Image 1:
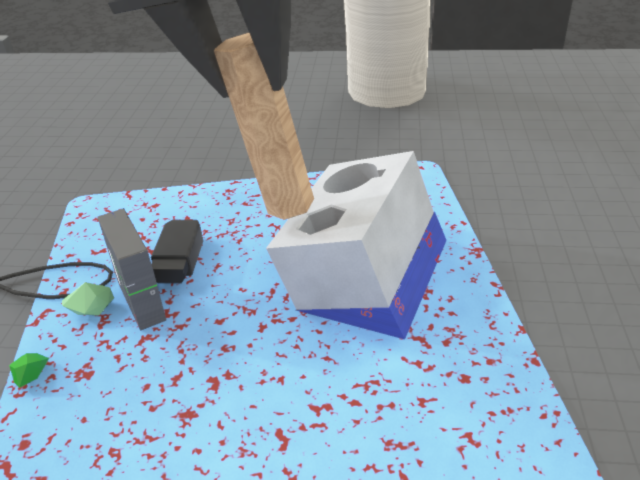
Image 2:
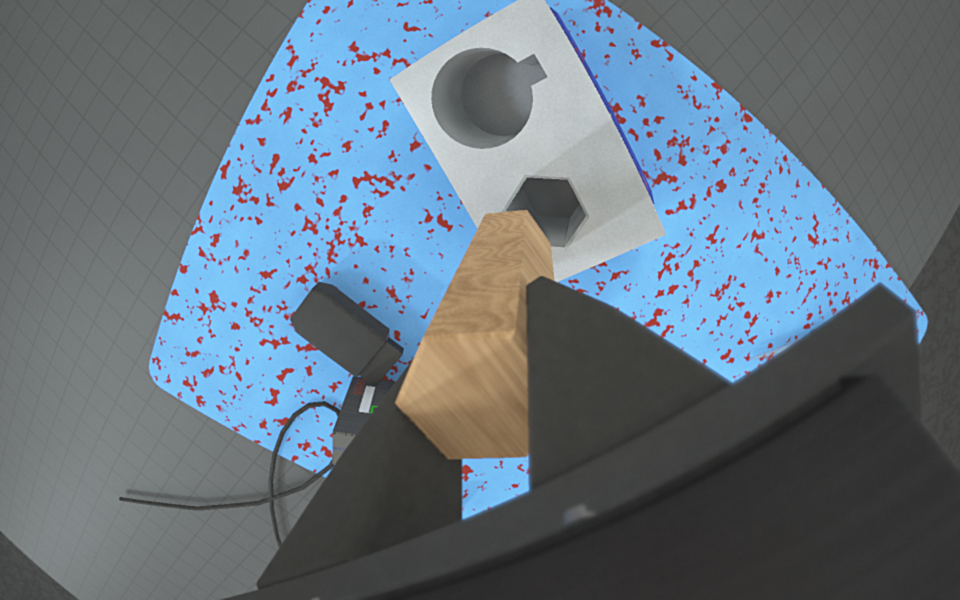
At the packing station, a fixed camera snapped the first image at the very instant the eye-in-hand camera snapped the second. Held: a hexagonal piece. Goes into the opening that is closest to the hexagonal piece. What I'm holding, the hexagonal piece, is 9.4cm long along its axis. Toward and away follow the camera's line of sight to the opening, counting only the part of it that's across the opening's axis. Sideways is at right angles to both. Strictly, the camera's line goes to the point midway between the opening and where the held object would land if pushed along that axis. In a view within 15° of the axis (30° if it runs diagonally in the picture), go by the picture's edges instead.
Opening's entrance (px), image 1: [321, 219]
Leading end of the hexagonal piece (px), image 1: [291, 207]
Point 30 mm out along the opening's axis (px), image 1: [300, 172]
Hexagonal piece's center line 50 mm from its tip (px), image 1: [266, 125]
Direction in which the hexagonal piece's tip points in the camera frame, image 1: [0.23, 0.82, 0.52]
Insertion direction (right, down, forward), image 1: [0.36, 0.81, 0.46]
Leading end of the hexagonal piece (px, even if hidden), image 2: [509, 245]
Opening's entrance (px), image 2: [545, 213]
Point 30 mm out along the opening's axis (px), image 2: [535, 241]
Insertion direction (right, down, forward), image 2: [0.22, -0.43, 0.88]
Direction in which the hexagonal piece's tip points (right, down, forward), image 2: [0.11, -0.36, 0.93]
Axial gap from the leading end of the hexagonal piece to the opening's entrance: 1.09 cm
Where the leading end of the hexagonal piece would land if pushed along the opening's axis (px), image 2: [514, 235]
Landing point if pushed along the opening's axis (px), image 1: [298, 223]

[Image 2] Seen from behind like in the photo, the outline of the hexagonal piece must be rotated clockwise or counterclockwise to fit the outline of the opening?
clockwise

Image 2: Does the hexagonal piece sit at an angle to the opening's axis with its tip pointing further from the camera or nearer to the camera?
Further

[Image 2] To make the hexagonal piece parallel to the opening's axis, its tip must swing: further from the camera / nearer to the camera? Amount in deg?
Nearer, 7°

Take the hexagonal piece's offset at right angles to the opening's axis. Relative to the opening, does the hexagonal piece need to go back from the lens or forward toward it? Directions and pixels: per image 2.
Forward toward the lens, 12.1 mm.

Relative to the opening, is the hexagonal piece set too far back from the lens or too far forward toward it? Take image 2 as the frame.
Too far back from the lens, 12.1 mm.

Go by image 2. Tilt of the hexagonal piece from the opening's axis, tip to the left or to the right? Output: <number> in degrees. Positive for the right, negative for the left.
-4

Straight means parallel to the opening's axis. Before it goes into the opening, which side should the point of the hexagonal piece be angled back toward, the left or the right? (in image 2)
It should be angled back toward the right.
